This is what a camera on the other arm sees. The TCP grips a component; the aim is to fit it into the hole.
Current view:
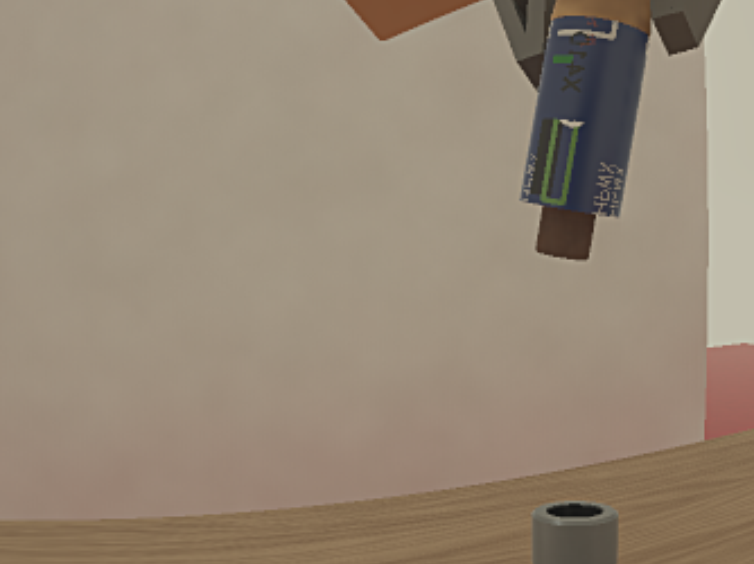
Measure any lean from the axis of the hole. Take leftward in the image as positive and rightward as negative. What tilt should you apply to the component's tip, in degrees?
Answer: -10°

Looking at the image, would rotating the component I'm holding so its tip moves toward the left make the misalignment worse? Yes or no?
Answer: Yes

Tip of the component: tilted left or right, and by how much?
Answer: Left by 10°

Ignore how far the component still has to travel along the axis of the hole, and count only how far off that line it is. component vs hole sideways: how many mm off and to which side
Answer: 1.4 mm, left

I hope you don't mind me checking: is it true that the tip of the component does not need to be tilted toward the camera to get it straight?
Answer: No

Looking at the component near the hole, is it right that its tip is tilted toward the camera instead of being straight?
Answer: No

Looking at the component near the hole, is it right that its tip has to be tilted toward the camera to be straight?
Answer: Yes

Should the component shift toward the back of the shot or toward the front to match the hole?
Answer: Toward the back

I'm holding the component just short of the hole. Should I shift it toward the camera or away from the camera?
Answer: I should shift it away from the camera.

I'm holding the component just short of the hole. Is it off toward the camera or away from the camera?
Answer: It's off toward the camera.
